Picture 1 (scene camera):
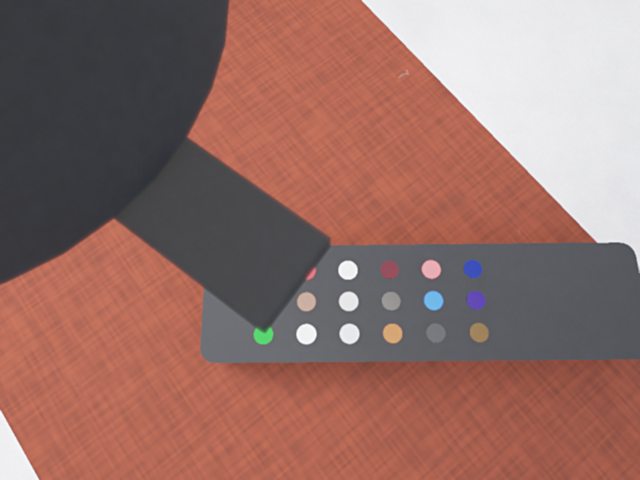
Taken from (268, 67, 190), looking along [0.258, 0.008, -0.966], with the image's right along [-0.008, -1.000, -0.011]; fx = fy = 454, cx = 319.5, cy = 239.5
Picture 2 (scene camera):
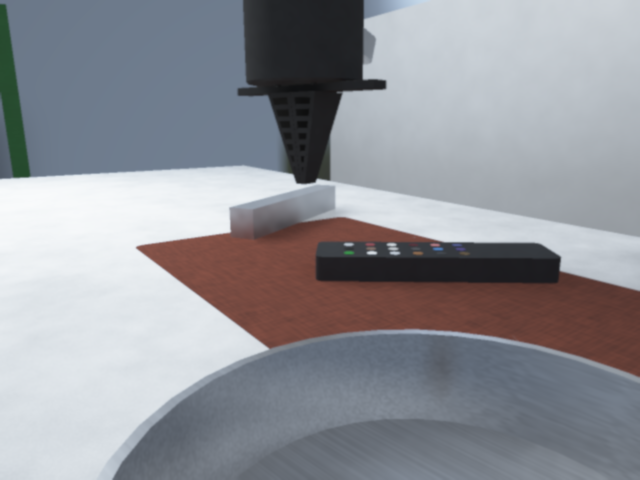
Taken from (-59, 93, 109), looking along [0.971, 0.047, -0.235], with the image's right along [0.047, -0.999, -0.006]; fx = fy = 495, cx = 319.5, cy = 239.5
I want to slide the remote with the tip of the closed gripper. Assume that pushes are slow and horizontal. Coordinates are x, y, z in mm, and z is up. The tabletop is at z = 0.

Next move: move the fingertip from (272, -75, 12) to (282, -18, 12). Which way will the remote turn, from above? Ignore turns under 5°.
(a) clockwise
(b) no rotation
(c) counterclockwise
b
